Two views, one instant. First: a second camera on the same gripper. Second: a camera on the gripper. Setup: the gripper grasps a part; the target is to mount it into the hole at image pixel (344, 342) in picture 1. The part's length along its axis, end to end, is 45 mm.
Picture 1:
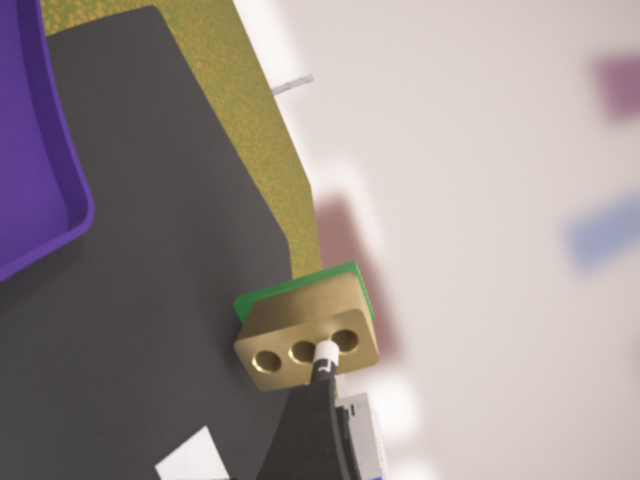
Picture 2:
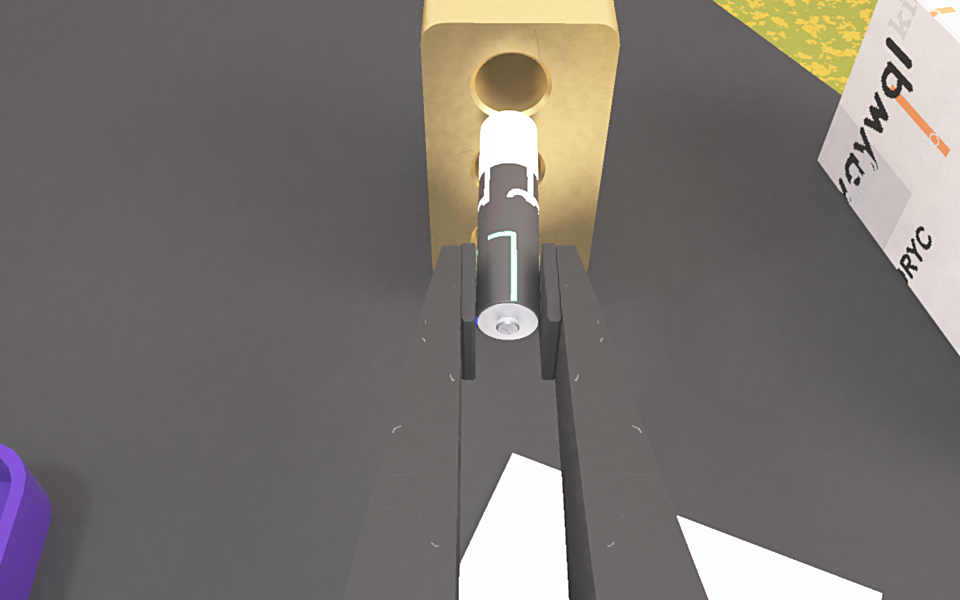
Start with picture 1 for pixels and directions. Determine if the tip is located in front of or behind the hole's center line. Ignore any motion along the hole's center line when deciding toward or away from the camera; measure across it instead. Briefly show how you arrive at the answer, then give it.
Picture 1: tip at (327, 349), hole at (344, 342)
Picture 2: tip at (508, 131), hole at (510, 86)
Let g be the gap along the axis, d the offset away from picture 1's camera, and s the offset to the right in picture 1
s ≈ -8.0 mm
In picture 1 it looks 2.9 mm out along the axis: 0.57 g + 0.82 d + 0.04 s = 2.9
In picture 2 it looks -0.7 mm across the axis (right is positive): 0.93 d + 0.36 s = -0.7
Solving: g = 2.3 mm, d = 2.3 mm
So: behind
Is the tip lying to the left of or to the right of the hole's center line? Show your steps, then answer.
Tip at (327, 349), hole at (344, 342)
Gap along the axis ≈ 2.2 mm
Pushed straight in, it lands at (327, 346)
Its miss has a component of 17.1 px to the left
Scale that way ≈ 2.13 px/mm
Offset = 17.1 / 2.13 = 8.0 mm
So: left
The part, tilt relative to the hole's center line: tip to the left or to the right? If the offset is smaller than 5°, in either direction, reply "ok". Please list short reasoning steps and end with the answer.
Tip at (327, 349)
20 mm back along its center line: (323, 377)
If it were straight, that would be at (326, 376)
The difference has a component of 2.8 px to the left
At about 2.42 px/mm, that's 2.8 / 2.42 = 1.2 mm
Its back end leans asin(1.2 / 20) = 3° that way, so its tip points to the right
So: ok
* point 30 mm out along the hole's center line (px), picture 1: (346, 384)
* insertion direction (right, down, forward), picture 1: [0.04, -0.28, 0.96]
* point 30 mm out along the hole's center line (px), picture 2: (514, 201)
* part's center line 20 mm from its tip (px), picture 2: (508, 209)
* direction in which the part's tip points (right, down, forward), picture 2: [0.03, -0.79, 0.61]
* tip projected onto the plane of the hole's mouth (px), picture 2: (508, 123)
